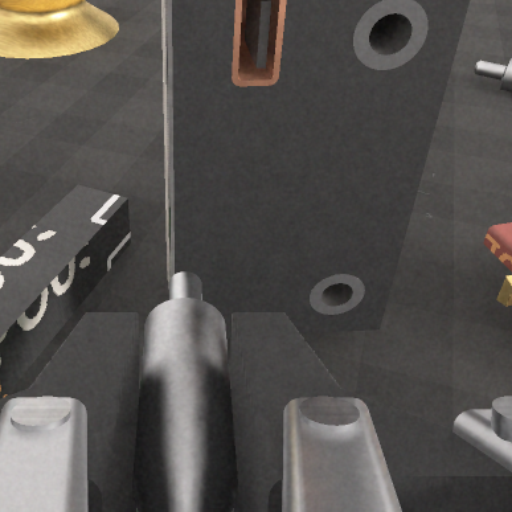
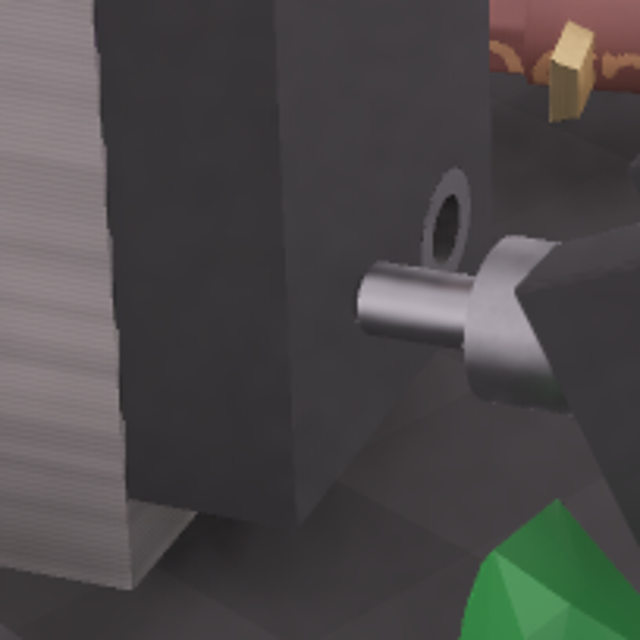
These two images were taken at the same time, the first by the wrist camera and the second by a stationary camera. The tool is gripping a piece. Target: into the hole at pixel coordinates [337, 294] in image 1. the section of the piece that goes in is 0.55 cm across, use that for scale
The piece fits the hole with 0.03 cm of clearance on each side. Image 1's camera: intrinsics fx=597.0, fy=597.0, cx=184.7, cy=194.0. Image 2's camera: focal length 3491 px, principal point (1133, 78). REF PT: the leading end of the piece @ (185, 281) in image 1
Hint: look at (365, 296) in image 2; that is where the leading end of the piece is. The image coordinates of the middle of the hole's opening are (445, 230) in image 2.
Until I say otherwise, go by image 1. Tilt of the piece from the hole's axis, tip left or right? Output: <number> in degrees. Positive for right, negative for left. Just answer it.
3

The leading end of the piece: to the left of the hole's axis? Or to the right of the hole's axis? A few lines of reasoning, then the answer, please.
Tip at (185, 281), hole at (337, 294)
Gap along the axis ≈ 5.5 mm
Pushed straight in, it lands at (182, 259)
Its miss has a component of 140.0 px left
Scale that way ≈ 5.53 px/mm
Offset = 140.0 / 5.53 = 25.3 mm
Final answer: Left

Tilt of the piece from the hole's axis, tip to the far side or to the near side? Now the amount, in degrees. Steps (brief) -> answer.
Tip at (185, 281)
30 mm back along its center line: (185, 437)
If it were straight, that would be at (202, 445)
The difference has a component of 10.8 px to the near side
At about 4.76 px/mm, that's 10.8 / 4.76 = 2.3 mm
Its tail end leans asin(2.3 / 30) = 4° that way, so its tip points to the far side
Final answer: 4 degrees to the far side

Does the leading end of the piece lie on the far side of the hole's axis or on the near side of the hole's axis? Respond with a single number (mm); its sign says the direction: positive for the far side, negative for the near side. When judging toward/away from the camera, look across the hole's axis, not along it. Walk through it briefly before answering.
Image 1: tip at (185, 281), hole at (337, 294)
Image 2: tip at (365, 296), hole at (445, 230)
Let g be the gap along the axis, d the offset away from image 1's camera, and s the offset to the right in image 1
s ≈ -25.3 mm
In image 1 it looks -10.2 mm out along the axis: 0.74 g + 0.66 d + 0.1 s = -10.2
In image 2 it looks 5.8 mm across the axis (down is positive): 0.69 d - 0.72 s = 5.8
Solving: g = 5.7 mm, d = -18.0 mm
Final answer: -18.0
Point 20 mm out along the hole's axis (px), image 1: (371, 383)
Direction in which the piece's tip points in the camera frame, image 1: [0.00, -0.53, 0.85]
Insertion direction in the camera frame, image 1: [-0.07, -0.57, 0.82]
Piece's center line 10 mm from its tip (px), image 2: (488, 316)
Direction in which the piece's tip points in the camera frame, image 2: [-0.96, -0.13, 0.24]
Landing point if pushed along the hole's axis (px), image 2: (294, 284)
